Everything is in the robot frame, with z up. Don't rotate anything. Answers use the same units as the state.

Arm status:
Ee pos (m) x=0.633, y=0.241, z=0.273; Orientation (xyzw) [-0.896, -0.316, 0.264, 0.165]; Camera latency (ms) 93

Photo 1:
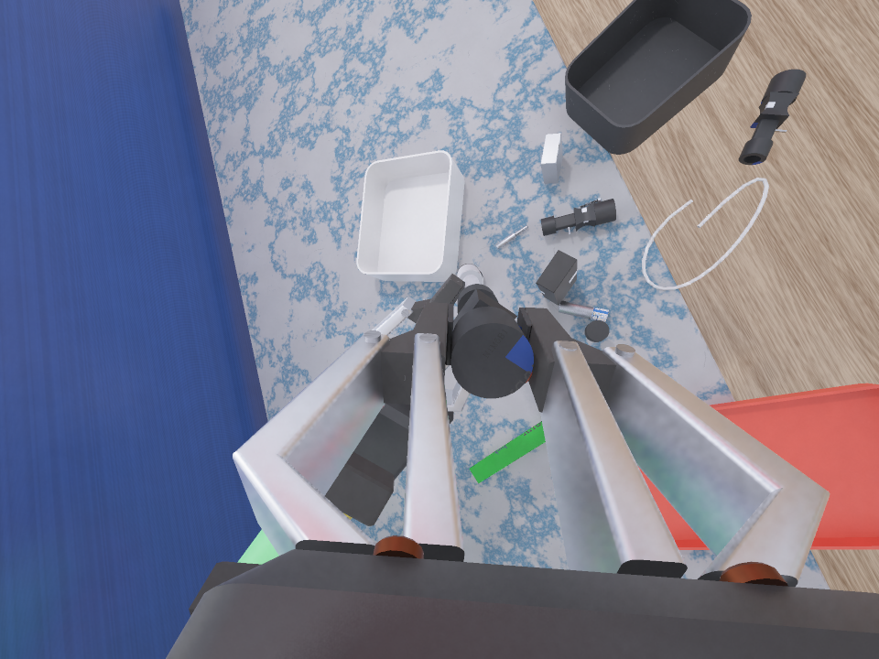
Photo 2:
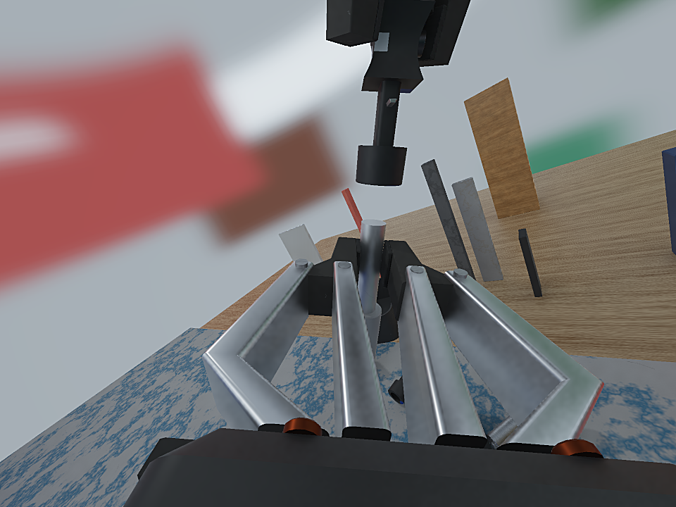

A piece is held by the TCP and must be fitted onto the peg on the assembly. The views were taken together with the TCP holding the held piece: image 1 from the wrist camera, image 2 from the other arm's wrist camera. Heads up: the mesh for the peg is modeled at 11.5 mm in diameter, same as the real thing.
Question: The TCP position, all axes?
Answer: x=0.633, y=0.241, z=0.273

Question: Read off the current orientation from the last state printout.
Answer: [-0.896, -0.316, 0.264, 0.165]

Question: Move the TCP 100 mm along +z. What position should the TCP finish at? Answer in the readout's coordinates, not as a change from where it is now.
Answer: x=0.633, y=0.241, z=0.373
